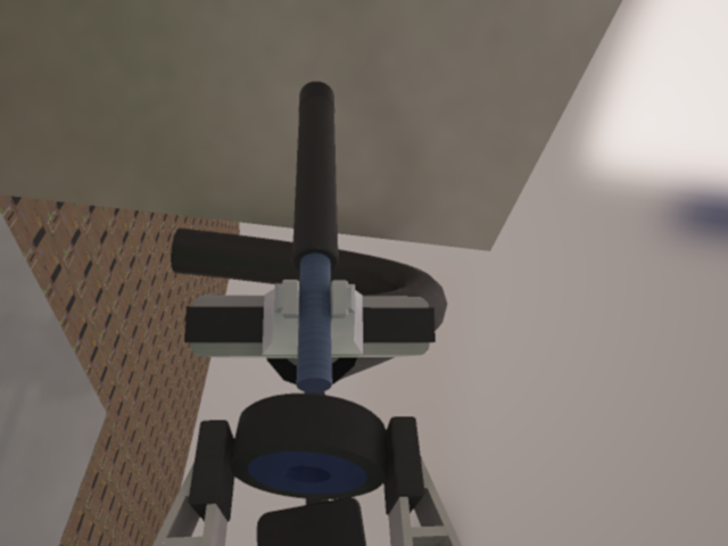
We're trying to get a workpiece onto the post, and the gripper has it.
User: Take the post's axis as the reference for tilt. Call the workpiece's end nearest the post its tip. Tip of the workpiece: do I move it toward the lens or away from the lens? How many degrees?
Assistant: Toward the lens, 4°

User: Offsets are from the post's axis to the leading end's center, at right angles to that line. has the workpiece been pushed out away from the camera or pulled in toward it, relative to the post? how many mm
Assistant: pulled in toward the camera, 4.2 mm

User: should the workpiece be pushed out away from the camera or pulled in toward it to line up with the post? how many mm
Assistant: pushed out away from the camera, 4.2 mm

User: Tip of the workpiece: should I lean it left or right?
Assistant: Left.

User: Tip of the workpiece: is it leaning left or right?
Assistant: Right.

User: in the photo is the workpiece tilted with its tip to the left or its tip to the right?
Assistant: right
